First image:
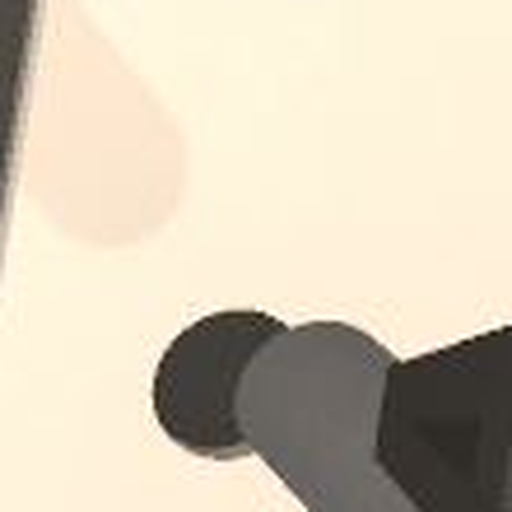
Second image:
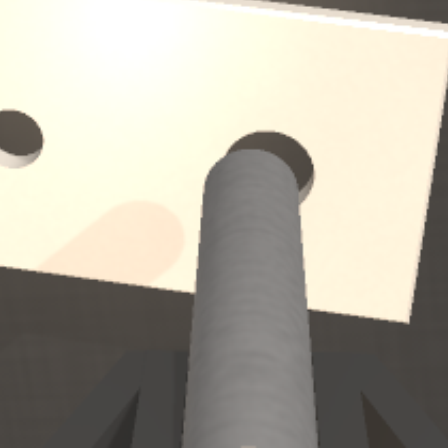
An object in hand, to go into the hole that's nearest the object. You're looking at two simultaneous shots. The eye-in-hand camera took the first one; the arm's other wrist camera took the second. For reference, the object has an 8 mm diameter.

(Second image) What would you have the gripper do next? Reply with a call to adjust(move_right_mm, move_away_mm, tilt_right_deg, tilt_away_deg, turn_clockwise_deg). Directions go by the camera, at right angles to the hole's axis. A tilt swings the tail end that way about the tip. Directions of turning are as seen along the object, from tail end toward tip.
adjust(1.3, 2.2, -3, 1, 0)
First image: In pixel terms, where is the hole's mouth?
(231, 385)
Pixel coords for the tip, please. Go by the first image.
(314, 395)
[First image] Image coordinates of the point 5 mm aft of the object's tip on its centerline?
(346, 427)
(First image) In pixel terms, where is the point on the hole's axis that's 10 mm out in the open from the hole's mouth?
(285, 435)
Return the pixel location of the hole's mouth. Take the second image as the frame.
(267, 173)
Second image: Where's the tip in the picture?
(250, 192)
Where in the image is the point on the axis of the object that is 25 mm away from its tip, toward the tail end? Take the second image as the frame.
(250, 414)
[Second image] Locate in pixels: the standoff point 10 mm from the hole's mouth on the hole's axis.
(262, 239)
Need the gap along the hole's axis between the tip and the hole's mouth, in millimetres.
6.8 mm
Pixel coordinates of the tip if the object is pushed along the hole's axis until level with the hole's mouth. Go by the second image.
(255, 150)
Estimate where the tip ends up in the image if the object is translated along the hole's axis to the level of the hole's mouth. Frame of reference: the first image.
(275, 363)
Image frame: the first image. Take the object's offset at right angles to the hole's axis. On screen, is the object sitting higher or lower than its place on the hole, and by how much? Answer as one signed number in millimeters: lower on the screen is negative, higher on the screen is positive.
+1.3 mm
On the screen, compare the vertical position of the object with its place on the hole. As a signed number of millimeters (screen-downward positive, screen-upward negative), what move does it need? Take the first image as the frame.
+1.3 mm
